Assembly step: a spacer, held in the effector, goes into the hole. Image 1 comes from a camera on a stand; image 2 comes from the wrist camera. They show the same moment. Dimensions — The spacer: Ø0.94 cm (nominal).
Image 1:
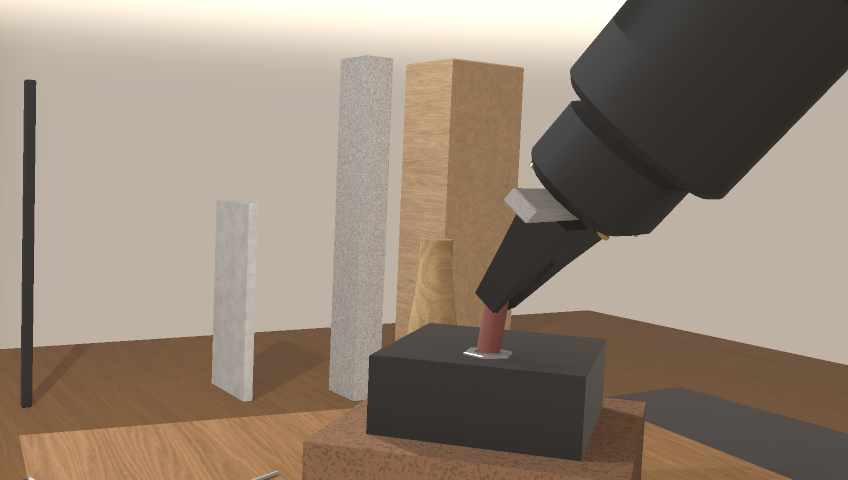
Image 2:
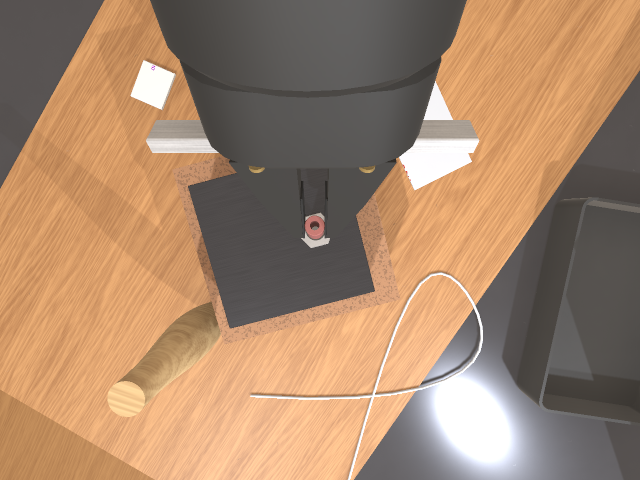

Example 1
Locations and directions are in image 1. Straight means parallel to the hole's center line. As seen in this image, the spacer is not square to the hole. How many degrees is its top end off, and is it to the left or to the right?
7 degrees, to the right
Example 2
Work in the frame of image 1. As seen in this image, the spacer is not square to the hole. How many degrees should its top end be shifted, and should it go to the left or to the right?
7 degrees, to the left
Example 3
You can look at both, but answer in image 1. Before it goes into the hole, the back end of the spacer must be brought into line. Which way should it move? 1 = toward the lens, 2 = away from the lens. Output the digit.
2
